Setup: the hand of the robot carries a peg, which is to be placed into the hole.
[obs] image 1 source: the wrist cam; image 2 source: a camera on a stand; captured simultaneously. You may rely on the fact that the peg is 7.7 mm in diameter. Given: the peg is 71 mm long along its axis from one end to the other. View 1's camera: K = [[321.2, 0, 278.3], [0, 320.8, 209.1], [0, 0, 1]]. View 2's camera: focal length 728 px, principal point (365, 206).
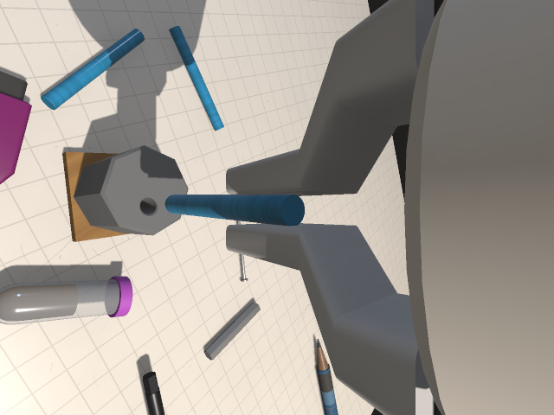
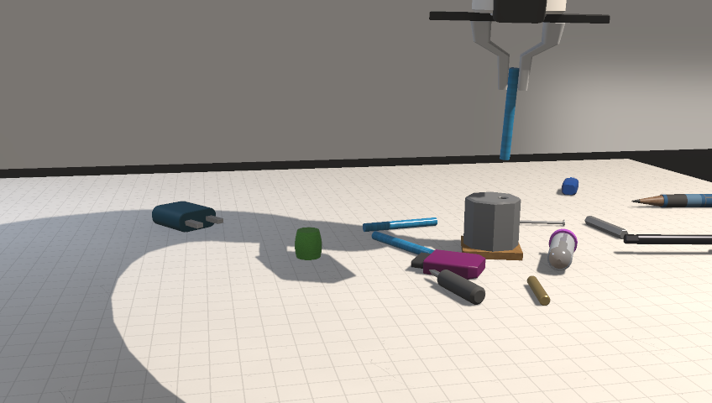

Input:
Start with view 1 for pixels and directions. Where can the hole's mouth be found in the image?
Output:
(149, 205)

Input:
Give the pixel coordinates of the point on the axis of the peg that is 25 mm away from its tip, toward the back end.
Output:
(203, 205)

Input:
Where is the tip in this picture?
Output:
(174, 204)

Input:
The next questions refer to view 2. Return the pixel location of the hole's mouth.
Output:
(502, 197)

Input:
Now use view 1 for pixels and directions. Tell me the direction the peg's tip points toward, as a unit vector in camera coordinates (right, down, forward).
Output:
[-0.65, -0.04, 0.76]

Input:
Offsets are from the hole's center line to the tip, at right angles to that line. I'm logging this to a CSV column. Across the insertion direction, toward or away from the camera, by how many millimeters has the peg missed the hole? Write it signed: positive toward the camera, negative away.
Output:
5.2

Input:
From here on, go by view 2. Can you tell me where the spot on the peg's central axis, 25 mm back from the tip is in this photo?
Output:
(507, 127)

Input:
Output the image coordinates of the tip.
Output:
(504, 158)

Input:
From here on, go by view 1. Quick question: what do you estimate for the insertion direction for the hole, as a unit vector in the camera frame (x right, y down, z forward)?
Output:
[-0.74, 0.02, 0.67]

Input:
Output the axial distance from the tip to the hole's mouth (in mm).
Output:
32.4

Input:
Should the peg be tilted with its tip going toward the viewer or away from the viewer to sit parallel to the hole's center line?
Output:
toward

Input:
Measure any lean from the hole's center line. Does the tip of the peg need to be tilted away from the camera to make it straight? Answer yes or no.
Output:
no

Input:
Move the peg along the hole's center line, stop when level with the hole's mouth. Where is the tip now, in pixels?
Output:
(138, 206)

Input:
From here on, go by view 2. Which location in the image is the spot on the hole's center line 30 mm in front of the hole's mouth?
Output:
(504, 160)

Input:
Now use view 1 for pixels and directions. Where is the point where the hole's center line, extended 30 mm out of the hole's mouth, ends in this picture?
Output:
(182, 204)

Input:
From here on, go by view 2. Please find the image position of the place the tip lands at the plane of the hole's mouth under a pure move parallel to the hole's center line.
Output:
(502, 198)

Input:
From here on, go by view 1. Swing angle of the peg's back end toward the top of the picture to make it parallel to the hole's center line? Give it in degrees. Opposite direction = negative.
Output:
3

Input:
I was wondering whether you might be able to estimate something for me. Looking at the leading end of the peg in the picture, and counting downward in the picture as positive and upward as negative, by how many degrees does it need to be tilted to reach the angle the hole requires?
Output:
+3°
